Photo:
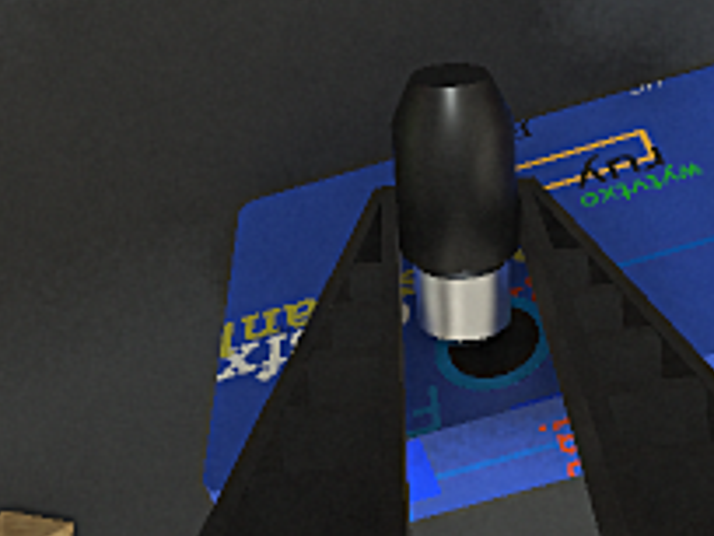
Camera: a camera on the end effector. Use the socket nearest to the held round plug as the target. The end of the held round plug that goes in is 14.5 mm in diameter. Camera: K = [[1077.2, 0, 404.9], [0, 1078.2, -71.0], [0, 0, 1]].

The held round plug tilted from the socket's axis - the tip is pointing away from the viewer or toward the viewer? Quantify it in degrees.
toward, 11°
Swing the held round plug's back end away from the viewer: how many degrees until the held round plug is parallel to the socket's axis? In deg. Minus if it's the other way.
-11
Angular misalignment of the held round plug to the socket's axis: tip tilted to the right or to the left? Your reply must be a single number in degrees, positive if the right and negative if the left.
-15
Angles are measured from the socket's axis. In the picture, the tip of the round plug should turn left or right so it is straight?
right
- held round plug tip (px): (465, 328)
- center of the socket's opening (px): (493, 341)
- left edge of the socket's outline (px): (449, 357)
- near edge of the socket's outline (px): (506, 374)
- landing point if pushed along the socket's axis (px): (472, 348)
